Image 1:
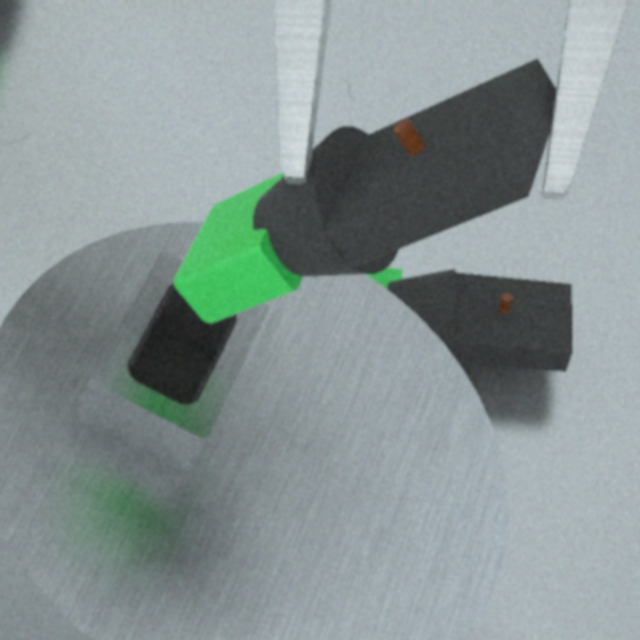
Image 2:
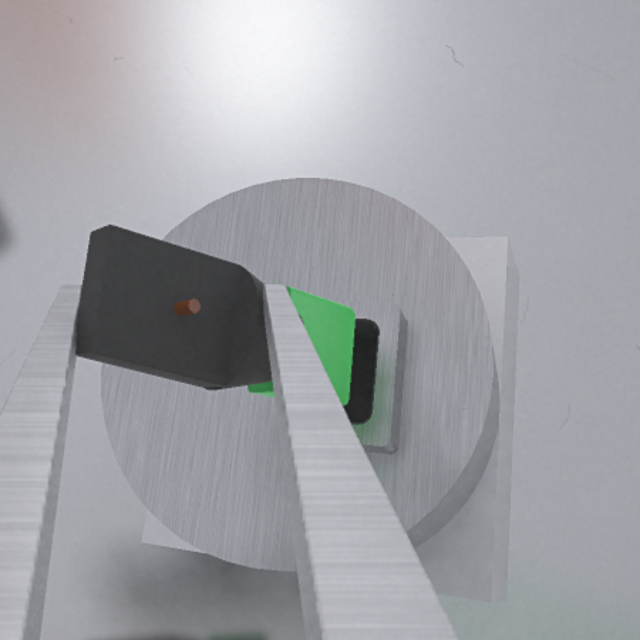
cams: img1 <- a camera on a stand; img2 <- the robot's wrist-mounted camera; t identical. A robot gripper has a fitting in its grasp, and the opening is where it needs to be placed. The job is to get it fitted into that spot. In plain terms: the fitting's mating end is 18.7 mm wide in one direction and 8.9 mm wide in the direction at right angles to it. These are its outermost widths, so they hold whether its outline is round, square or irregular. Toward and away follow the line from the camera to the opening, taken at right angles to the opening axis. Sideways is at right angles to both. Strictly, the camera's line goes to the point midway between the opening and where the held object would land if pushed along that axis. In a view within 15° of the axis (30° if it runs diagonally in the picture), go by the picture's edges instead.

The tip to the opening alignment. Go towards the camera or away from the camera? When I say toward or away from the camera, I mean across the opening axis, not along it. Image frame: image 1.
towards
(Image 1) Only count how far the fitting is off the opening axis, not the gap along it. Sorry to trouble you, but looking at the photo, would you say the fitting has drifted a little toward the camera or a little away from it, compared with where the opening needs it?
away
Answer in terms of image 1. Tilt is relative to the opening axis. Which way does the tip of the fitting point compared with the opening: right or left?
Left
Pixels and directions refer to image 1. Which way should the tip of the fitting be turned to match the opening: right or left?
Right
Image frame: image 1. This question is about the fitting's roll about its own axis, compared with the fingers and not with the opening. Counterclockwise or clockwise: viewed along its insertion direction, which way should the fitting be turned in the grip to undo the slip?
It should be turned counterclockwise in the grip.
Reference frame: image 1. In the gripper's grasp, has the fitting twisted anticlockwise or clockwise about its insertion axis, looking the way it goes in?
Clockwise
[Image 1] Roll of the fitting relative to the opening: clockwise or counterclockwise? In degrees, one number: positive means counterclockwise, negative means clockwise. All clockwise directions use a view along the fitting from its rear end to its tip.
-0.2
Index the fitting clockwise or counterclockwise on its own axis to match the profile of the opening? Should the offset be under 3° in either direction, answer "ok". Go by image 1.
ok
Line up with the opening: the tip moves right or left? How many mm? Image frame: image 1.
2 mm right
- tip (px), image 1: (210, 264)
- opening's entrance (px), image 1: (183, 342)
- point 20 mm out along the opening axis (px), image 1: (222, 263)
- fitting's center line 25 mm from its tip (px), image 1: (346, 205)
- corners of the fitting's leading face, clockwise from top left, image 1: (213, 204), (245, 246), (207, 325), (171, 283)
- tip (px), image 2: (335, 358)
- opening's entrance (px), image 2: (345, 369)
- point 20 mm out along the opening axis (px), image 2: (323, 345)
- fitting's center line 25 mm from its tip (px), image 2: (231, 329)
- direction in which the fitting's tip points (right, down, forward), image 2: [0.81, 0.23, 0.53]
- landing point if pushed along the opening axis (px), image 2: (352, 378)
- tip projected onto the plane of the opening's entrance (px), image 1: (177, 330)
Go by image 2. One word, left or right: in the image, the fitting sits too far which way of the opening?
right
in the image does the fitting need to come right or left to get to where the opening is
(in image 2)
left
